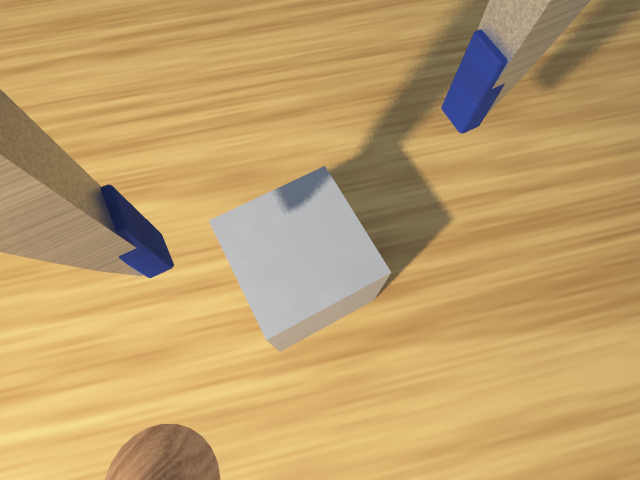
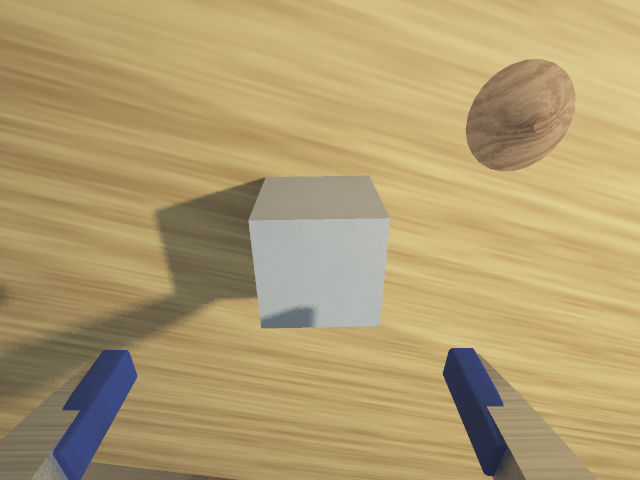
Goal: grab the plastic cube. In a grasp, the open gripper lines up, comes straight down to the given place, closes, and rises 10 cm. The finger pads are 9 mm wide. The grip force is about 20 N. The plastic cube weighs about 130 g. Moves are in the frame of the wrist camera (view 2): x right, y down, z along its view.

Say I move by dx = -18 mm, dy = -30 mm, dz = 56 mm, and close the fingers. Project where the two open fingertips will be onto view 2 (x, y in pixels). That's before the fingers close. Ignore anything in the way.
(163, 254) and (362, 254)

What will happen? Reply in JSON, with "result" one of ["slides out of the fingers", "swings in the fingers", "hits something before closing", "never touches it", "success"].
{"result": "hits something before closing"}
